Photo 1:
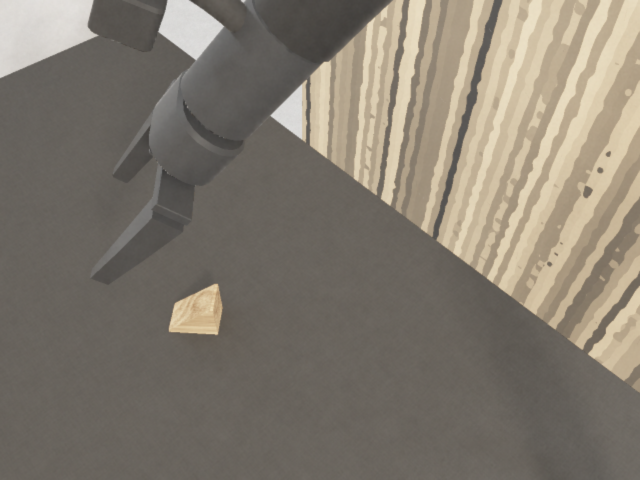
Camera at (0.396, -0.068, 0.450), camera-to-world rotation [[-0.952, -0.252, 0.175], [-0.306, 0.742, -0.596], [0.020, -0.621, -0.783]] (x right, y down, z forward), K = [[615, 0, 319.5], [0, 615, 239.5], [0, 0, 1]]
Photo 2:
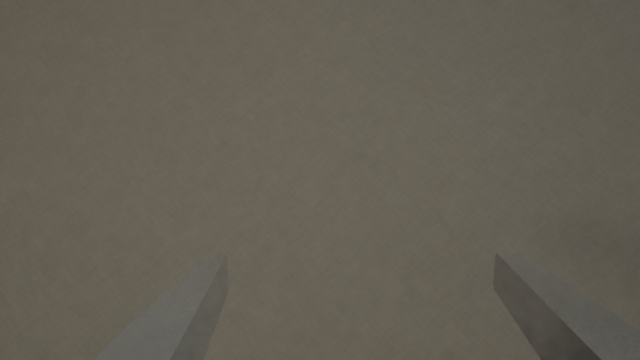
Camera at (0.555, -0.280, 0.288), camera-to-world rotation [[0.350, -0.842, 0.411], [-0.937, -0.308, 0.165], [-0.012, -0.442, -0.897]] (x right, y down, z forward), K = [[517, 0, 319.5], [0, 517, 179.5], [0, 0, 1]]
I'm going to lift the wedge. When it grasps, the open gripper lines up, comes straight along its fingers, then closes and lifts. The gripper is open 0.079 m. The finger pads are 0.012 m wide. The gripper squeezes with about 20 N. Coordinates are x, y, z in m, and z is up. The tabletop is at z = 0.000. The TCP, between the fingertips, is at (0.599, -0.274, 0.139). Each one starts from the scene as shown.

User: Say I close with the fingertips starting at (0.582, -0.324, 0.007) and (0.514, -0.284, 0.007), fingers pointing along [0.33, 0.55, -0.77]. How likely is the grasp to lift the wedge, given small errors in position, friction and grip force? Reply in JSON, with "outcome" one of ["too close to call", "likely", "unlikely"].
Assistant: {"outcome": "unlikely"}

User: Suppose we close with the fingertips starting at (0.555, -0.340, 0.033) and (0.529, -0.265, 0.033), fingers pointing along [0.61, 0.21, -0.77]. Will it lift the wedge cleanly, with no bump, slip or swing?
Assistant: No.

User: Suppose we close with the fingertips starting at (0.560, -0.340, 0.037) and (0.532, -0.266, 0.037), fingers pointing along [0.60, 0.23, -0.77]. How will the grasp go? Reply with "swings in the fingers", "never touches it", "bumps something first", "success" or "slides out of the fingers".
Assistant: never touches it

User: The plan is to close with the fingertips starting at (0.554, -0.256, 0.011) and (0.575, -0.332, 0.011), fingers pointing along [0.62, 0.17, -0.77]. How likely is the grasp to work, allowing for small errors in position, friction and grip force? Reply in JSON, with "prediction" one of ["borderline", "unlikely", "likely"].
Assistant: {"prediction": "likely"}

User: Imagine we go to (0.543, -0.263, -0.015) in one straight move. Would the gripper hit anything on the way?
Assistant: Yes.

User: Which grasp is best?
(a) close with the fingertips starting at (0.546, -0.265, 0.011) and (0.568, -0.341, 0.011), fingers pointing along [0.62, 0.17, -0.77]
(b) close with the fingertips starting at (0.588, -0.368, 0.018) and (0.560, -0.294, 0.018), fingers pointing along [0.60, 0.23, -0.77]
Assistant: (a)

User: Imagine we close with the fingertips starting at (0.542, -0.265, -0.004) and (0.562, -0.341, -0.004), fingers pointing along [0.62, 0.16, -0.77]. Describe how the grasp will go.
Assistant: A finger hits the table on the way in.
